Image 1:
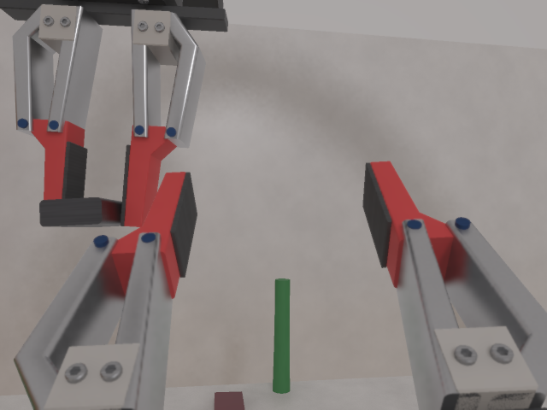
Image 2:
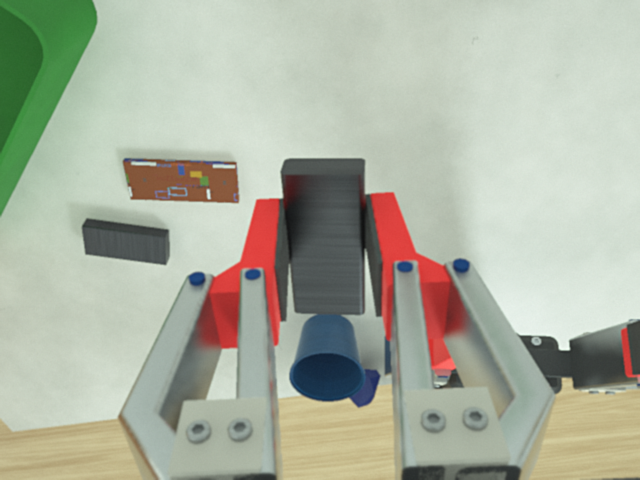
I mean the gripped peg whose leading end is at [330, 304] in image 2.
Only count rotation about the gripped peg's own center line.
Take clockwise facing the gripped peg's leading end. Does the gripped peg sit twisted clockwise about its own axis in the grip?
No
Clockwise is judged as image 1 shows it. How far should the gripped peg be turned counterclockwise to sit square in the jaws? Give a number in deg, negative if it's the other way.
-6
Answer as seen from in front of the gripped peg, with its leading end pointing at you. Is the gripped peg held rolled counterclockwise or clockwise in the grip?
Counterclockwise
